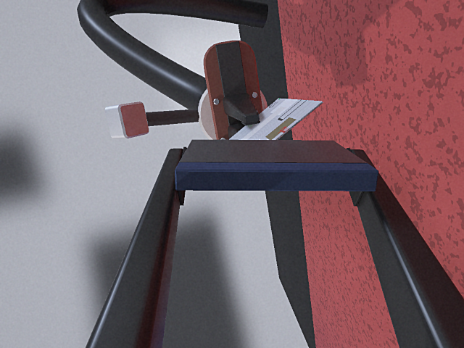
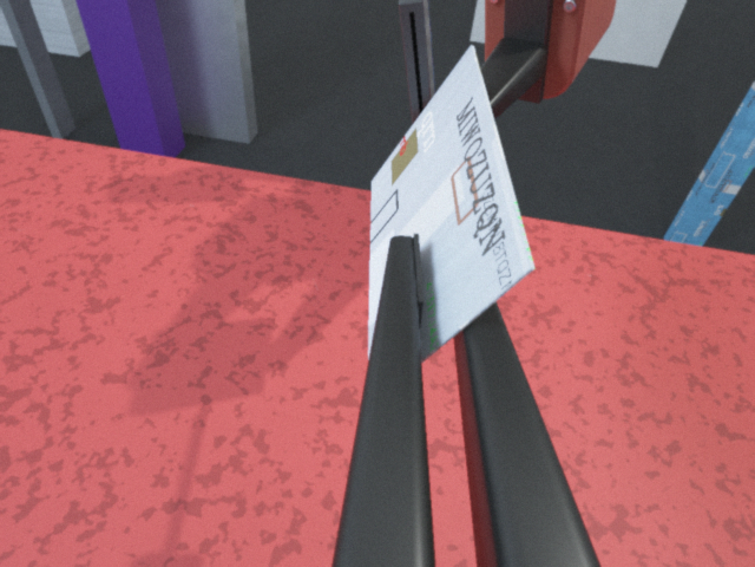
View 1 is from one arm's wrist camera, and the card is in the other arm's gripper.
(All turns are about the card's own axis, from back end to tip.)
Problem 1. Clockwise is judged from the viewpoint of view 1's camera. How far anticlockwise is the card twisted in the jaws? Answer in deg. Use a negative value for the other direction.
29.9

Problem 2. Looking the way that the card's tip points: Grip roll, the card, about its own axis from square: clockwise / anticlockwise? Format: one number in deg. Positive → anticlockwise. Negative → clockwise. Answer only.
-29.9

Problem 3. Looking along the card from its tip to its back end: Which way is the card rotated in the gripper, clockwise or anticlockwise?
Anticlockwise

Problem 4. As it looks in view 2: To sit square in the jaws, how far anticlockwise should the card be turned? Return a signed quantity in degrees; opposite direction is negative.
29.9
